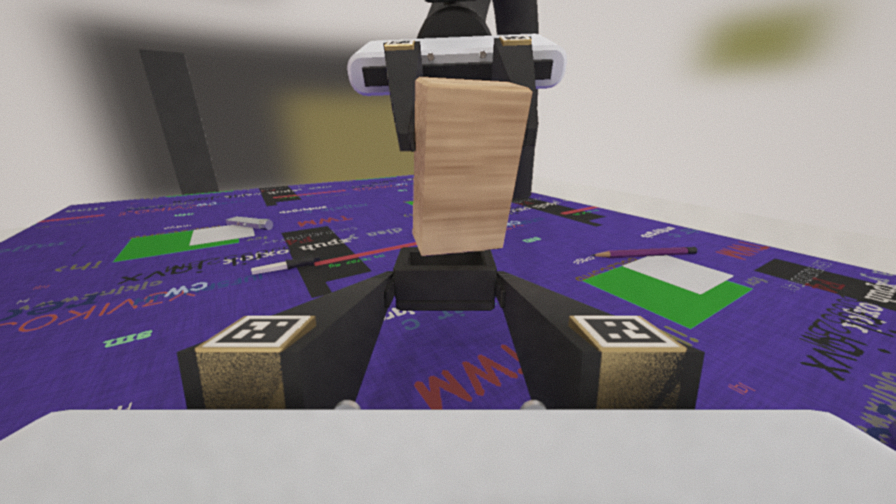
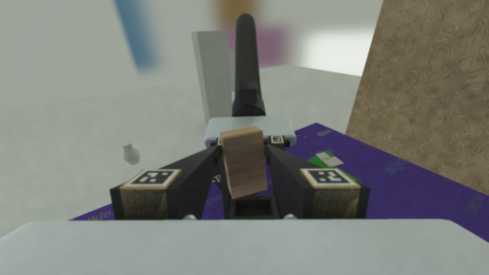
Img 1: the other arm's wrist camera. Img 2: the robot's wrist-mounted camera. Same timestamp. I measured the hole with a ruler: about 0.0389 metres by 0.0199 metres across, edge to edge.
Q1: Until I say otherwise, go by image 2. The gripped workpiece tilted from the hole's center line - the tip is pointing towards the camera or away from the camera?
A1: Towards
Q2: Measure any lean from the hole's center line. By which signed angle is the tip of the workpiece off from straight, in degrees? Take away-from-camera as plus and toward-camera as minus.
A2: -10.9°
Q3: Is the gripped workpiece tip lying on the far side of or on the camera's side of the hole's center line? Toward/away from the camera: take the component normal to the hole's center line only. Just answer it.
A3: Far side
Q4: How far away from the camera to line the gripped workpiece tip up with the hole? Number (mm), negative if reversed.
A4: -12.9
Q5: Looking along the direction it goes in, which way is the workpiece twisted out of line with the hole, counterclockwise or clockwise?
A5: It's twisted 17.0° counterclockwise out of line.
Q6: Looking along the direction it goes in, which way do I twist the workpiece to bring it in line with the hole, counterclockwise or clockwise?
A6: Twist it 17.0° clockwise.
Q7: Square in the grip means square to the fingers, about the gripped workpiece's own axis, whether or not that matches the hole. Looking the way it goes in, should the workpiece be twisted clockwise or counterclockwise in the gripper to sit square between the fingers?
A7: It should be twisted clockwise in the gripper.
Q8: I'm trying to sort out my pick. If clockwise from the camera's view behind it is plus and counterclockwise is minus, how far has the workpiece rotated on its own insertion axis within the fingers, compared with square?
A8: -16.1°
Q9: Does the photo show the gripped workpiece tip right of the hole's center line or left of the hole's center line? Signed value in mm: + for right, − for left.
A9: -5.6
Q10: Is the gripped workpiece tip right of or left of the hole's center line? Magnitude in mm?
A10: Left, 5.6 mm
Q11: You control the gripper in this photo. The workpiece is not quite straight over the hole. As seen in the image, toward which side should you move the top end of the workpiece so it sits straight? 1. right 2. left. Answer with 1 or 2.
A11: 1
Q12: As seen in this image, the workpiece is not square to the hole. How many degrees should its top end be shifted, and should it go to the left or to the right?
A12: 4.3 degrees, to the right
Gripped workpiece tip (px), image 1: [456, 242]
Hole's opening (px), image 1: [445, 257]
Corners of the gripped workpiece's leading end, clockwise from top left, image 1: [415, 237], [485, 231], [498, 248], [423, 256]
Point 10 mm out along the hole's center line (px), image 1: [445, 239]
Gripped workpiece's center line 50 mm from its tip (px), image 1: [468, 132]
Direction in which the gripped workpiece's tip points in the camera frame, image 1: [-0.07, 0.84, 0.53]
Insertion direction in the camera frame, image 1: [0.00, 0.93, 0.36]
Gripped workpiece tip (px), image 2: [247, 189]
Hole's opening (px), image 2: [253, 207]
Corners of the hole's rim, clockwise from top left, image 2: [235, 200], [270, 199], [273, 215], [234, 216]
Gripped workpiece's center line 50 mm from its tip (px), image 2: [242, 147]
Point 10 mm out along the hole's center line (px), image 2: [253, 201]
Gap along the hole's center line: 12.6 mm
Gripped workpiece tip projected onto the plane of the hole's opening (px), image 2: [248, 197]
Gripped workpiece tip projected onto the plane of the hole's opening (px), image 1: [456, 267]
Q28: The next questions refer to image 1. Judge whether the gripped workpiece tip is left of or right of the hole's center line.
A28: Right
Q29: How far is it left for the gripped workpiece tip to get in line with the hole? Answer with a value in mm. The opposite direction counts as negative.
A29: 5.6
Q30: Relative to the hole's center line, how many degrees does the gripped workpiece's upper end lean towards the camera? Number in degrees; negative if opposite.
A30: 10.9
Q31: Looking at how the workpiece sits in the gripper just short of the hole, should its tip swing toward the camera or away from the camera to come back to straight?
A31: Its tip should swing 10.9° toward the camera.
